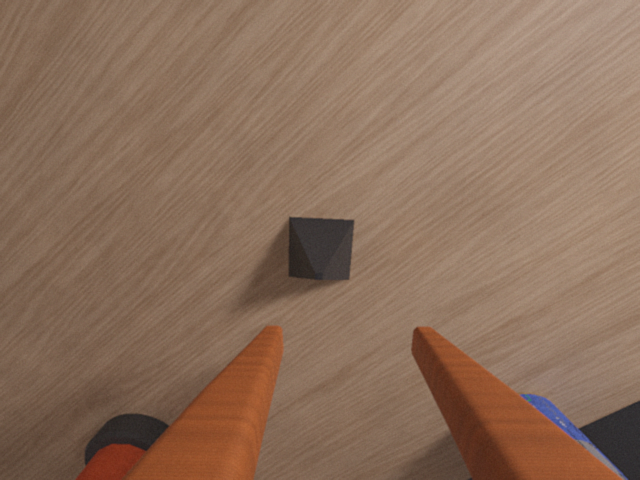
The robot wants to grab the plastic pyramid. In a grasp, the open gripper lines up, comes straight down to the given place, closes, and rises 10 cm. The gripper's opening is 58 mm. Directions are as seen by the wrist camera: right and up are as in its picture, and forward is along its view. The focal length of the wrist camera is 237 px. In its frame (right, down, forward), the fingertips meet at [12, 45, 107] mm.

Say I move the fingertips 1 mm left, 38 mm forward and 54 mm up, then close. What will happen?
The fingers miss it, and close on air.
